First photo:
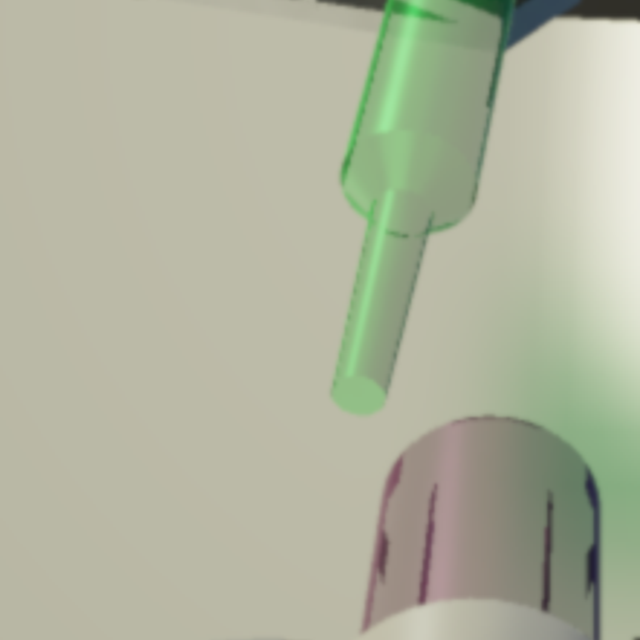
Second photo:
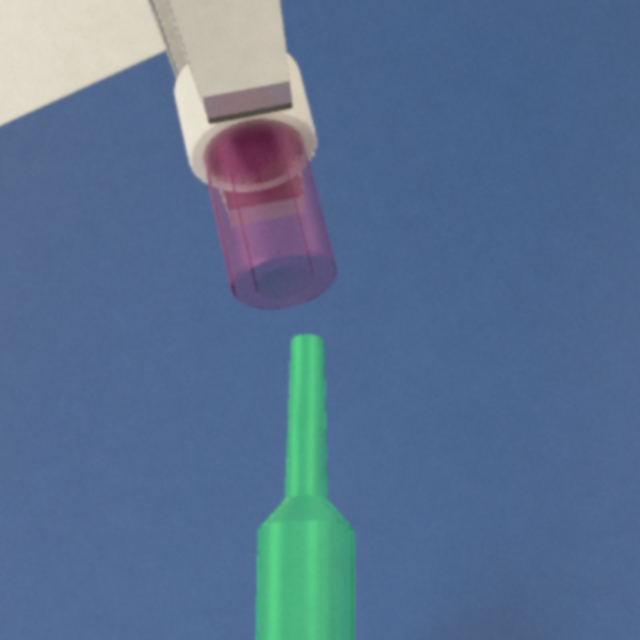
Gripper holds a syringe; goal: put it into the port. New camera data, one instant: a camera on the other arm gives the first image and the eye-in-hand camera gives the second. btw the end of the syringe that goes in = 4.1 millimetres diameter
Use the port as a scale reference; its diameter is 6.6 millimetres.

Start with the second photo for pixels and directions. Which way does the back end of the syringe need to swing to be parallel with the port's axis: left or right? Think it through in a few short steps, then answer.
Tip at (307, 341)
20 mm back along its center line: (306, 537)
If it were straight, that would be at (352, 526)
The difference has a component of 47.7 px left
At about 10.58 px/mm, that's 47.7 / 10.58 = 4.5 mm
Its back end leans asin(4.5 / 20) = 13° that way, so its tip points right
=> Right
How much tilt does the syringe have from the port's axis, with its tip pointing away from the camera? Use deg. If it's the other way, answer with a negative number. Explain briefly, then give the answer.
If it were straight, the syringe would be seen about 63° from end-on
It's seen about 68° from end-on
Its back end leans 68 - 63 = 5° away from the camera, so its tip points toward the camera
=> -5
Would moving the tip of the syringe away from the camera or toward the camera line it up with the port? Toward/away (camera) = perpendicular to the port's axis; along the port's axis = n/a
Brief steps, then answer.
The second photo: tip at (307, 341), port at (285, 283)
The first photo: tip at (358, 395), port at (491, 504)
Let g be the gap along the axis, d the offset away from the second photo's camera, and s the offset to the right in the second photo
s ≈ 0.9 mm
In the second photo it looks 6.0 mm out along the axis: 0.86 g + 0.5 d = 6.0
In the first photo it looks -8.3 mm across the axis (right is positive): 1.0 d + 0.05 s = -8.3
Solving: g = 11.8 mm, d = -8.3 mm
=> Away
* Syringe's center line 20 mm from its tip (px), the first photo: (410, 178)
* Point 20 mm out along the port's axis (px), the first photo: (505, 315)
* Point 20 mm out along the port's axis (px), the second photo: (324, 447)
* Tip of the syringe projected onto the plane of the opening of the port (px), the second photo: (283, 241)
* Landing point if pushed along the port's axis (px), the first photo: (336, 515)
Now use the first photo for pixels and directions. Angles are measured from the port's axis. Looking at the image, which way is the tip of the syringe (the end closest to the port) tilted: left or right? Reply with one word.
left
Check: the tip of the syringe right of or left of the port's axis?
Left
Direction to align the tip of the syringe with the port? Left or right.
Right
